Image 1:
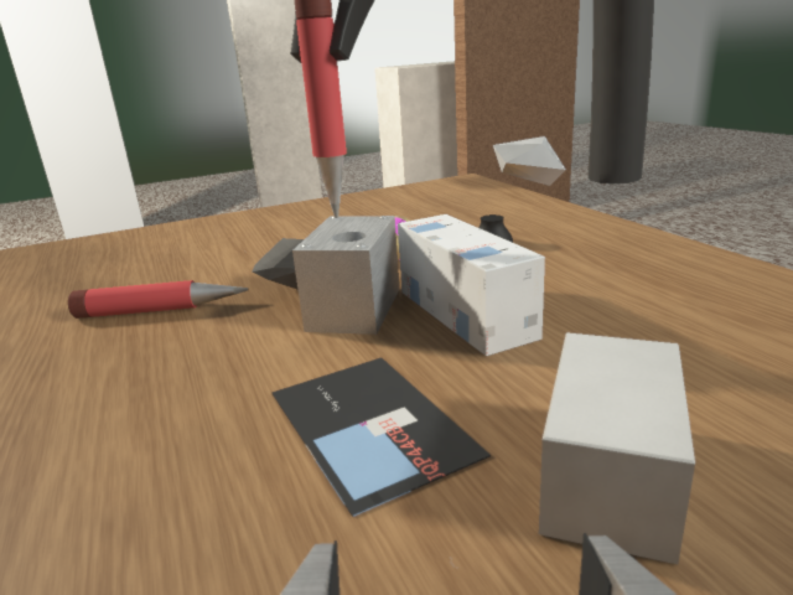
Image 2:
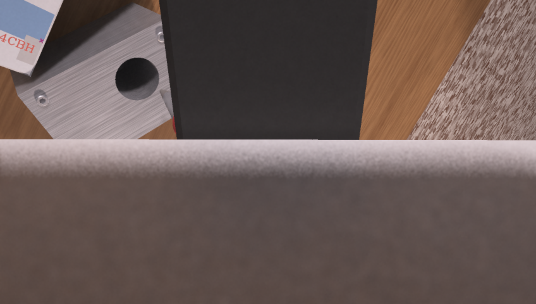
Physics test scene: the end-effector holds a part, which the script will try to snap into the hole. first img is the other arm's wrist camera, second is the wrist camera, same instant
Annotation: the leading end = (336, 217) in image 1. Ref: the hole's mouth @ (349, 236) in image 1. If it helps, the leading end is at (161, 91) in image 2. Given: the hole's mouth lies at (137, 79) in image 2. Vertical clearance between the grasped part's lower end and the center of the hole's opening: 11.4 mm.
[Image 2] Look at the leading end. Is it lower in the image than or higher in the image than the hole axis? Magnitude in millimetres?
Lower, 2.7 mm
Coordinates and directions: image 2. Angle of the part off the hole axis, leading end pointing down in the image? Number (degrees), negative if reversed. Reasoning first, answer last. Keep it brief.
Leading end at (161, 91)
10 mm back along its center line: (171, 99)
If it were straight, that would be at (171, 99)
The difference has a component of 0.0 px up in the image
At about 2.47 px/mm, that's 0.0 / 2.47 = 0.0 mm
Its back end leans asin(0.0 / 10) = 0° that way
Answer: 0
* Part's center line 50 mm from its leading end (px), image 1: (325, 116)
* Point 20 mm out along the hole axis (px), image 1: (345, 199)
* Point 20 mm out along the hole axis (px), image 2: (154, 94)
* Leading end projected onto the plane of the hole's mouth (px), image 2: (151, 83)
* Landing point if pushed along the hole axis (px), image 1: (339, 239)
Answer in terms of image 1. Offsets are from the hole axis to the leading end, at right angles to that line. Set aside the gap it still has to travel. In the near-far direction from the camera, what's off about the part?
It's too near the camera.
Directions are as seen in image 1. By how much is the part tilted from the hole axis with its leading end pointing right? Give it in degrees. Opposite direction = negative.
0
